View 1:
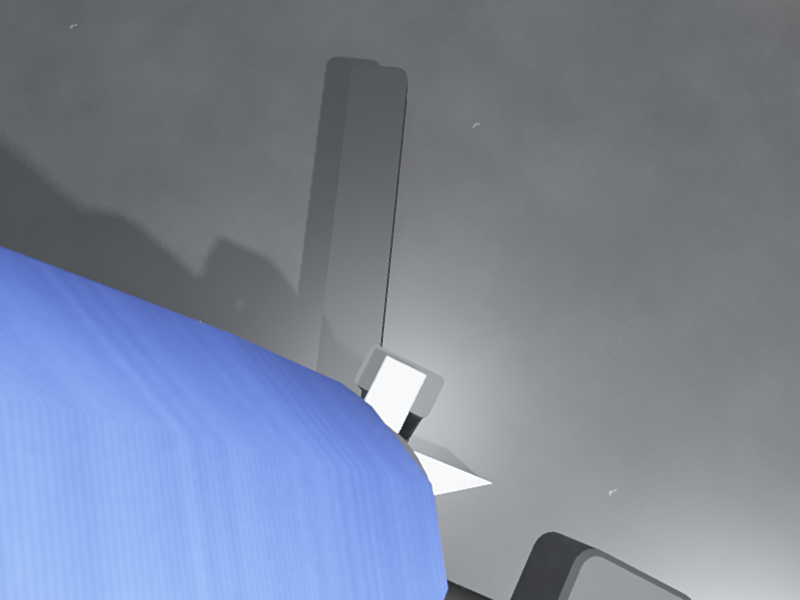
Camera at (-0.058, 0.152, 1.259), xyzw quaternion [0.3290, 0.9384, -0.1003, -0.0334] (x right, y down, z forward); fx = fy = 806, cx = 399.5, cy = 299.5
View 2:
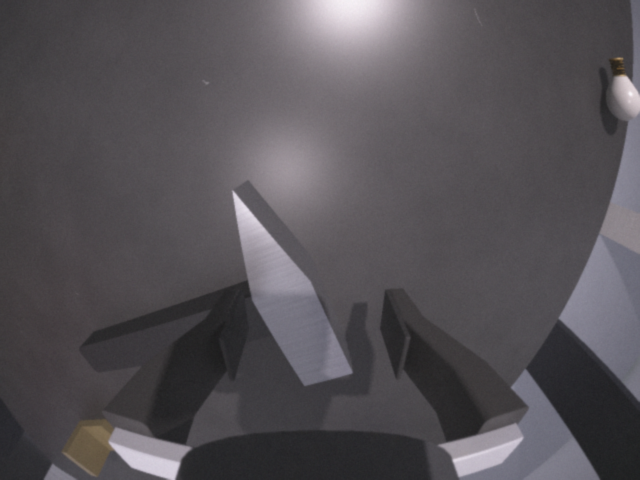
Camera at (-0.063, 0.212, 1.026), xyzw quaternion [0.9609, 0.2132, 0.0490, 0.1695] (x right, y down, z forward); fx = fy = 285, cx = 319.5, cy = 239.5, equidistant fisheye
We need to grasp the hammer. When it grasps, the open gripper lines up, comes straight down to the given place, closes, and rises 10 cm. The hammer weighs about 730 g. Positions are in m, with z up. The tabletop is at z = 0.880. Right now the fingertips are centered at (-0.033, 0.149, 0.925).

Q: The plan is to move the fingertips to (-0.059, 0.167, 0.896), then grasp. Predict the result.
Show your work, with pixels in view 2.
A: Open fingertips: (223, 230) and (342, 229)
Their height above the table: 0.016 m
Way in: clear.
The fingers overlap it by 0.015 m from their tips.
Width at the pads: 0.021 m
Once gripped, the pads press on it about 15° from head-on.
Weight: about 730 g
Center of mass: (282, 309), 0.046 m horizontally from the middle of where it's gripped
That's more twist than the pads can resist.
Answer: It swings in the fingers, since they grip too far from its center of mass.

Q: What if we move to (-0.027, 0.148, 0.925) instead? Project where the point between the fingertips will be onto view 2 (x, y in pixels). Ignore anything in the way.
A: (326, 318)
